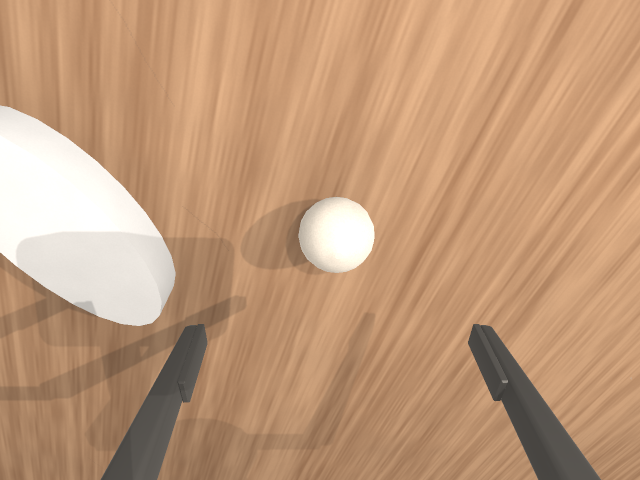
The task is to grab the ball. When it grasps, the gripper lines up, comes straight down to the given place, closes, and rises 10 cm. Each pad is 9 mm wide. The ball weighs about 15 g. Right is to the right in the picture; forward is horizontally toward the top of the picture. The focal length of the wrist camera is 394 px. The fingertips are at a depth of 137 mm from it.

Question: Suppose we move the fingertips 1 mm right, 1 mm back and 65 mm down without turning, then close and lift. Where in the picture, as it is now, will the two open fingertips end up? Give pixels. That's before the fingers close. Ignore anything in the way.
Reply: (239, 238) and (426, 239)

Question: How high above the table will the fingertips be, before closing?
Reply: 17 mm

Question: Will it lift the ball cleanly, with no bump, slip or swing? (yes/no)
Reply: yes

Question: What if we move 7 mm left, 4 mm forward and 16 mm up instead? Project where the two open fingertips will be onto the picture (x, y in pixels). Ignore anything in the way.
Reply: (168, 361) and (466, 361)

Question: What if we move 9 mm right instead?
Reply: (231, 332) and (494, 332)

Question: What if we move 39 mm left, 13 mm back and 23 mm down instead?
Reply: (129, 316) and (351, 316)

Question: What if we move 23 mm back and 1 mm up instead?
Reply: (215, 380) and (458, 379)

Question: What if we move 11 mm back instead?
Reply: (211, 354) and (464, 354)

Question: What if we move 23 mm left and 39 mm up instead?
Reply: (84, 441) and (433, 439)

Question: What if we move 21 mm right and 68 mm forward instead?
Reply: (249, 140) and (602, 143)

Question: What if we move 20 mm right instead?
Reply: (264, 332) and (526, 332)
